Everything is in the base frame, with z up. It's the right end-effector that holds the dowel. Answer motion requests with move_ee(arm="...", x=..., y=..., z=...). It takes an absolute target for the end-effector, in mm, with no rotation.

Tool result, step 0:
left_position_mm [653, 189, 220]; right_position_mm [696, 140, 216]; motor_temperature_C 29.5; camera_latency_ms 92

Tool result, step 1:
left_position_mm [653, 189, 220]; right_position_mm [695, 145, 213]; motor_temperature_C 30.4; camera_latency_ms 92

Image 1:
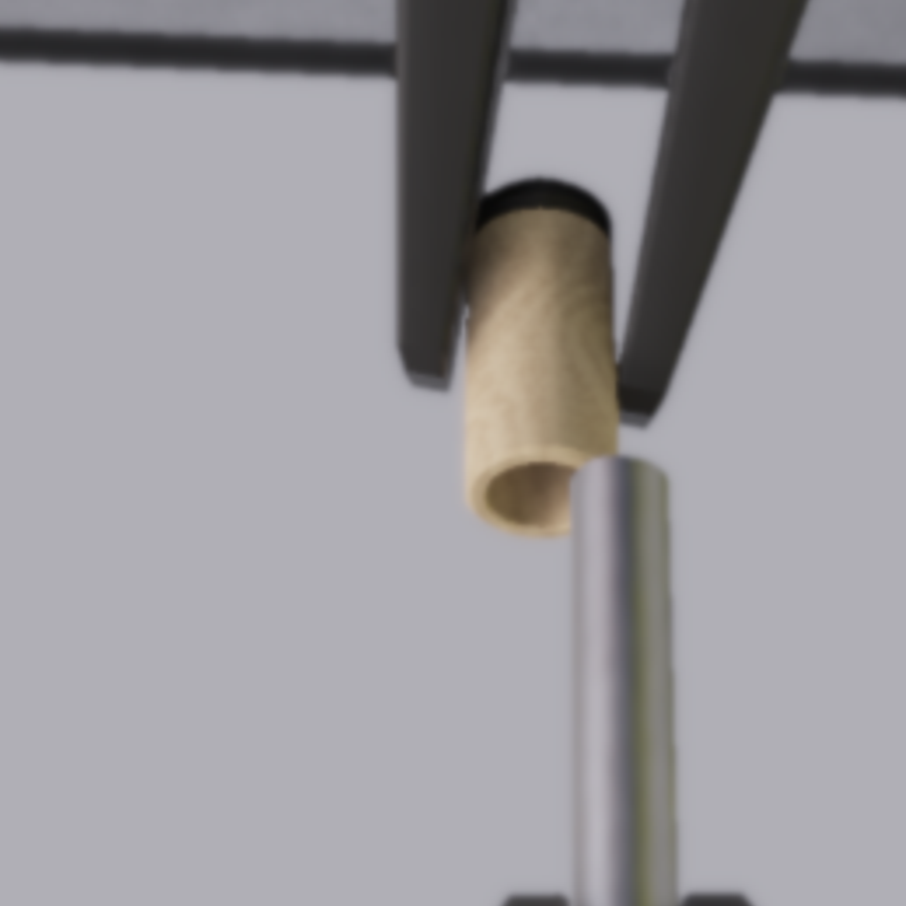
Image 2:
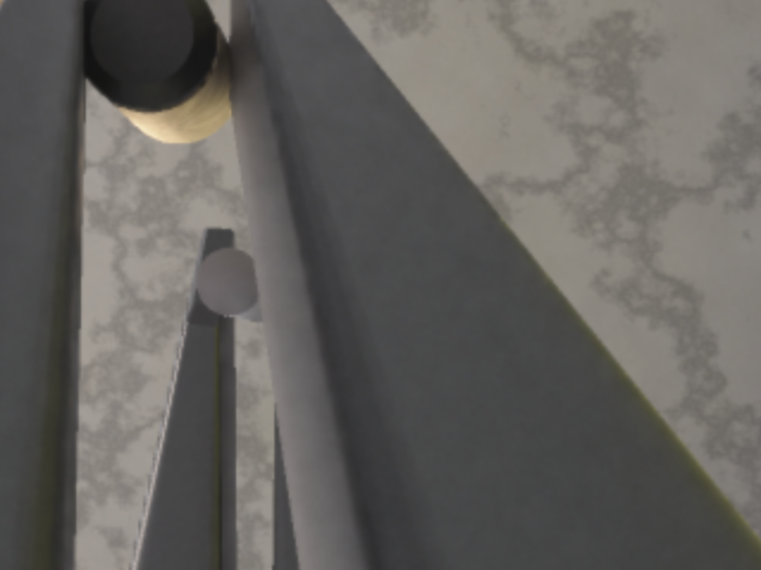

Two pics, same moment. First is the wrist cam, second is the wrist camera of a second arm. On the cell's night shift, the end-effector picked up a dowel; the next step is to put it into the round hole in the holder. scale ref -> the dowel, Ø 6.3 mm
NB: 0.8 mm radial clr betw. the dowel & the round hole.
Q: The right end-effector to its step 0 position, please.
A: move_ee(arm="right", x=696, y=140, z=216)
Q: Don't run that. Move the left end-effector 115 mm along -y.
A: move_ee(arm="left", x=653, y=74, z=220)
